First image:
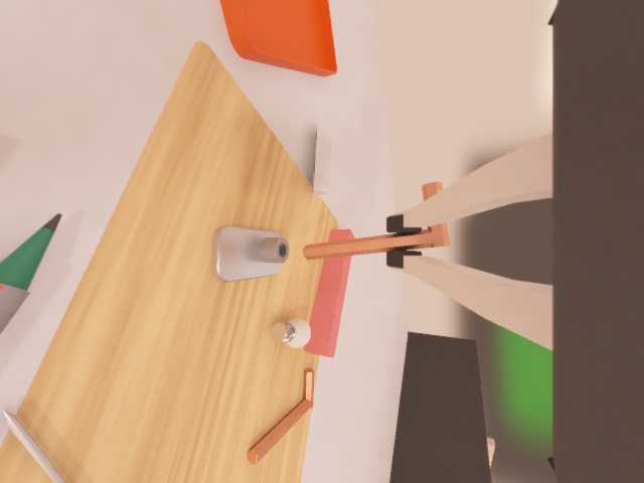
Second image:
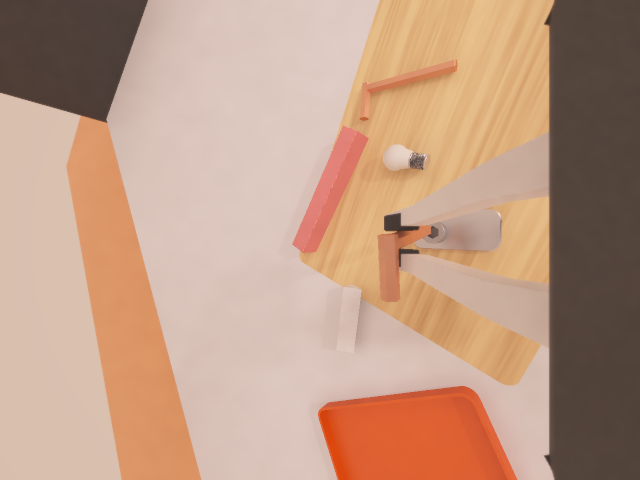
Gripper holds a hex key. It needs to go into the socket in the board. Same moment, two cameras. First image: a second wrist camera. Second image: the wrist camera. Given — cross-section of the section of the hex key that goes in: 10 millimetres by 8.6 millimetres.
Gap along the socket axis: 17.6 mm

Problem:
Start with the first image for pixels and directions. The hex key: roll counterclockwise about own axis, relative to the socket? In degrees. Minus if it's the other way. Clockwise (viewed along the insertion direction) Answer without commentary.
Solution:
+2
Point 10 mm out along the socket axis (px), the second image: (429, 232)
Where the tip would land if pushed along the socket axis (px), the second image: (431, 230)
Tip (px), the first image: (306, 252)

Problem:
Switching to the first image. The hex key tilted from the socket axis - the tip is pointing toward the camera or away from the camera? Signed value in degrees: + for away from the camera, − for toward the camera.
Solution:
+3

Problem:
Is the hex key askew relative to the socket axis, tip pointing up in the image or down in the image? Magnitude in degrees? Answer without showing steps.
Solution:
7° down

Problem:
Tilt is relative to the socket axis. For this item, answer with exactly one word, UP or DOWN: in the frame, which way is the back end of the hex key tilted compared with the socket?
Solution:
UP
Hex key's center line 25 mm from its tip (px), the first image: (340, 248)
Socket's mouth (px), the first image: (282, 250)
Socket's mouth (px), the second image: (432, 232)
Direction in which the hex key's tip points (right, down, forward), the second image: [0.55, -0.12, 0.83]

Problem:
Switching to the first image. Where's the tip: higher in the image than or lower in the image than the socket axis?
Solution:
Lower

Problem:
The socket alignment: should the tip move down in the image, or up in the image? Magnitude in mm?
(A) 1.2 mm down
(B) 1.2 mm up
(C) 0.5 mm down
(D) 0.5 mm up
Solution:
B
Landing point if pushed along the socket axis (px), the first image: (283, 252)
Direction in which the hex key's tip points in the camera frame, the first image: [-0.88, 0.12, 0.45]
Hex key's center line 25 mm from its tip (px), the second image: (416, 233)
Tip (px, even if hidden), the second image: (425, 230)
